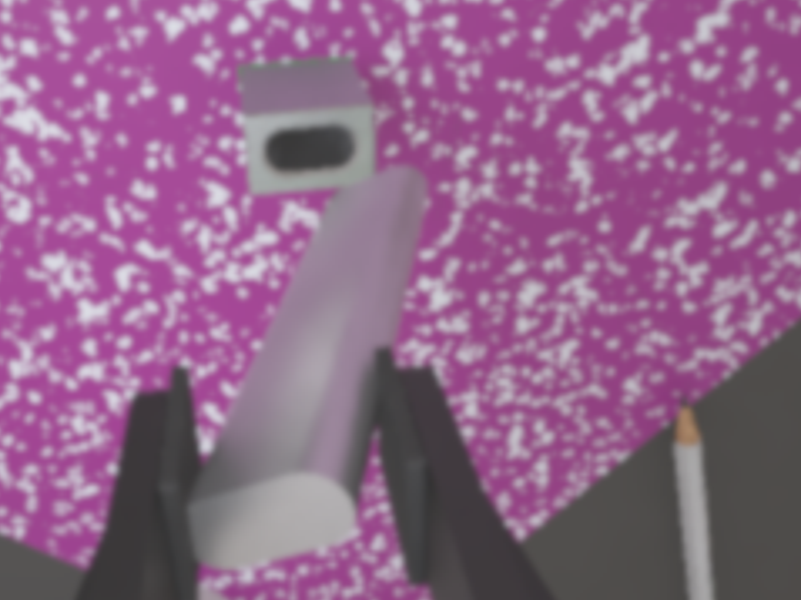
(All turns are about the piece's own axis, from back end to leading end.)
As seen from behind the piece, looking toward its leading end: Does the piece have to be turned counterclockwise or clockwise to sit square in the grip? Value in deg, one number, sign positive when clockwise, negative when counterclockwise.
22.6

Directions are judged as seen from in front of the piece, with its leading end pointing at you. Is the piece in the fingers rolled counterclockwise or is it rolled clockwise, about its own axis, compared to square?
Clockwise

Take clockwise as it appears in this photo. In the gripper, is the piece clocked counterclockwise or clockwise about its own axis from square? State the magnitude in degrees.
22.6° counterclockwise

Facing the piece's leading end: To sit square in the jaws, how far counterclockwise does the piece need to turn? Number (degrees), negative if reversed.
22.6
